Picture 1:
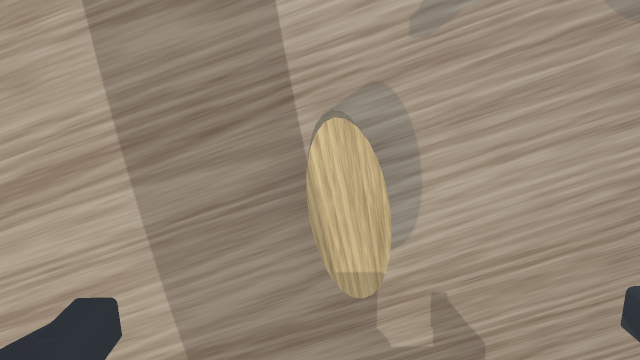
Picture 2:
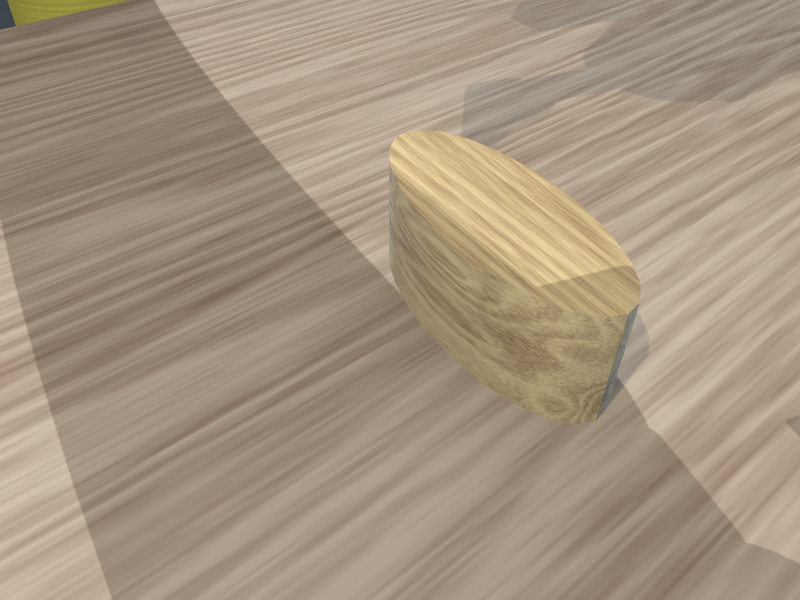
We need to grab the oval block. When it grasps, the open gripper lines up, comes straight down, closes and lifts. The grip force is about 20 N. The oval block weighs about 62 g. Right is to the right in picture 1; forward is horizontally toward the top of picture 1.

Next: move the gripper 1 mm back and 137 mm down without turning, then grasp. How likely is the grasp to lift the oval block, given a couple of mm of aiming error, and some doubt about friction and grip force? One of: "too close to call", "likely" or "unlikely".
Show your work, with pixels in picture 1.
Open fingertips: (236, 170) and (440, 166)
Their height above the table: 22 mm
Way in: clear.
The fingers overlap it by 14 mm from their tips.
Width at the pads: 36 mm
Once gripped, the pads press on it about 10° from head-on.
Weight: about 62 g
Center of mass: (347, 201), 19 mm horizontally from the middle of where it's gripped
The pads can hold that.
Answer: likely
